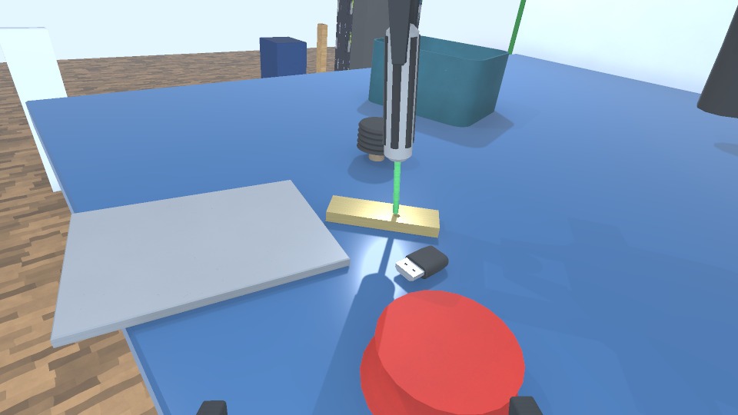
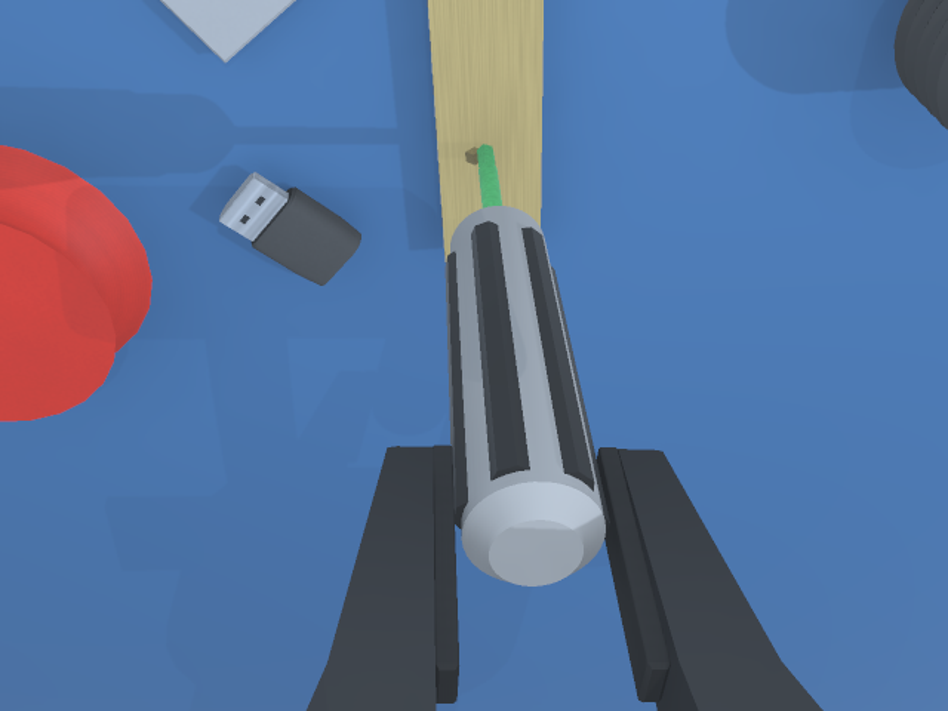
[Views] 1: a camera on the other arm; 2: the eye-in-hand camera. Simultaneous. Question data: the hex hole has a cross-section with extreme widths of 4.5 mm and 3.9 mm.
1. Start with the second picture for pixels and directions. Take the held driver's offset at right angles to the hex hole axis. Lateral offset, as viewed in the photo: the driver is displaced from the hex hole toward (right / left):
Right
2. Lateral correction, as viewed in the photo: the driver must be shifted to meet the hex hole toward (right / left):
Left
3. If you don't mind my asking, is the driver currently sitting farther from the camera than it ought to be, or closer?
closer
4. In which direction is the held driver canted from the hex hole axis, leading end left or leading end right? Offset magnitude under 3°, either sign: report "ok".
ok
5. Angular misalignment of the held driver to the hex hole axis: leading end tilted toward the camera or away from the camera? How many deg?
Away, 5.6°
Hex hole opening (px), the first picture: [397, 215]
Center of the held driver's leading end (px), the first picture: [395, 212]
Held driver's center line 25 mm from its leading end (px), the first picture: [396, 179]
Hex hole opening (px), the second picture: [474, 156]
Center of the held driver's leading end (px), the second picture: [485, 151]
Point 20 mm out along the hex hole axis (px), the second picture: [482, 205]
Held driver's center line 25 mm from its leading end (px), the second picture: [492, 203]
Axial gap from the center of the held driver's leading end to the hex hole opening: 0.6 mm
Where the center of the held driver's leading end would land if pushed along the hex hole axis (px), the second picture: [485, 150]
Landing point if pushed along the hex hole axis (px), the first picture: [395, 213]
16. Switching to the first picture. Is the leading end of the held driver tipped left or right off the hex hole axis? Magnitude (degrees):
Right, 5.4°
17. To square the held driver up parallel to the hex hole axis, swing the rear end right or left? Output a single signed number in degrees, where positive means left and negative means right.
-5.4
